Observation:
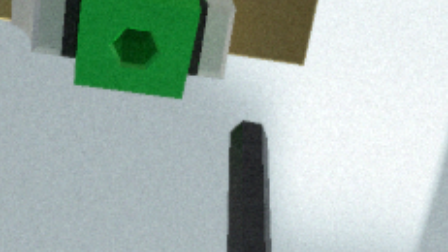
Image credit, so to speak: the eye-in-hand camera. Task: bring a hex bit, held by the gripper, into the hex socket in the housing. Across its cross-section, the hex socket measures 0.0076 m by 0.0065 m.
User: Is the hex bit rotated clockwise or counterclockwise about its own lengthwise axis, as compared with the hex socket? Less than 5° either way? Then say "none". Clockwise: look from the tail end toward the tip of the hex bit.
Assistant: none
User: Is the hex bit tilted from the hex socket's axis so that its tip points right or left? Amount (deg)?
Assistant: 6° right
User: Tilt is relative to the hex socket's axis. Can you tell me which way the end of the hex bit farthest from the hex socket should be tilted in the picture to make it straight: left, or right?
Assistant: Right
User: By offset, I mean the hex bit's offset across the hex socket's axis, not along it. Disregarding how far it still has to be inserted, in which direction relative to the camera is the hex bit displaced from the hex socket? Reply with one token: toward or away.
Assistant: away
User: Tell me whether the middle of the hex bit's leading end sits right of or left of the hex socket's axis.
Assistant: right
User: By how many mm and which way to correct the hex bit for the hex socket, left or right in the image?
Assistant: 17 mm left
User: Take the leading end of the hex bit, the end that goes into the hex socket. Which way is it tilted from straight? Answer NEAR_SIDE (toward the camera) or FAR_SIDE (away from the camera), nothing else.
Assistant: FAR_SIDE
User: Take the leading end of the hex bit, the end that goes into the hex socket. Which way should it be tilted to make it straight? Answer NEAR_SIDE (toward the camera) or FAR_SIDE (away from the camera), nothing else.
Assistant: NEAR_SIDE
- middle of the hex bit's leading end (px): (248, 134)
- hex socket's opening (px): (135, 49)
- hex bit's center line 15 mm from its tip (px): (249, 192)
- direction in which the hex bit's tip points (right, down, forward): [-0.02, -0.72, 0.69]
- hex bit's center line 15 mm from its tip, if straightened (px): (259, 193)
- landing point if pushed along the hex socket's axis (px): (242, 98)
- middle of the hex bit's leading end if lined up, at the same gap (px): (136, 85)
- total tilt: 6°
